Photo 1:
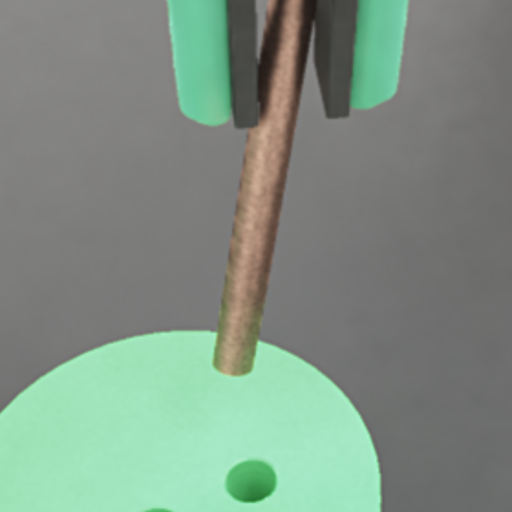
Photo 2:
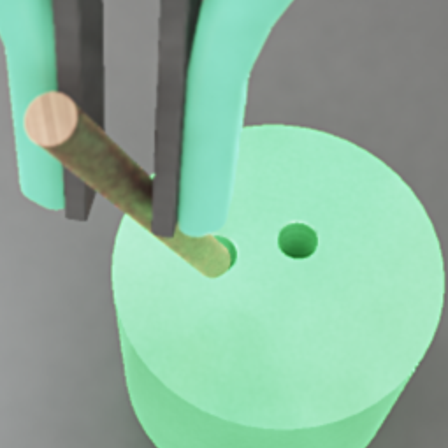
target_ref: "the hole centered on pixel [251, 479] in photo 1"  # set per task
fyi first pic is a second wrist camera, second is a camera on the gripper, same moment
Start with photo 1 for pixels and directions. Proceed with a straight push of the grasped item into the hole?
No. Swing the grasped item's back end 12 degrees left and 15 degrees to the near side, pivoting on its leading end. Move the grasped item 0.7 mm right and 5.9 mm to the near side. Then slide it straight in.
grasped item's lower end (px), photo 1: [232, 364]
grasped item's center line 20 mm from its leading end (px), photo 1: [264, 175]
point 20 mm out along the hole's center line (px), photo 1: [239, 343]
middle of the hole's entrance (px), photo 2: [216, 253]
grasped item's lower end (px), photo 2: [213, 261]
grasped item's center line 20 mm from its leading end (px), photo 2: [162, 216]
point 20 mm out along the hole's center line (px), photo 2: [222, 174]
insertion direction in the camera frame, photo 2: [-0.02, 0.36, 0.93]
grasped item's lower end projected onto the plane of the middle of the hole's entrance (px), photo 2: [211, 296]
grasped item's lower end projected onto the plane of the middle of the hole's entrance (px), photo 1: [239, 432]
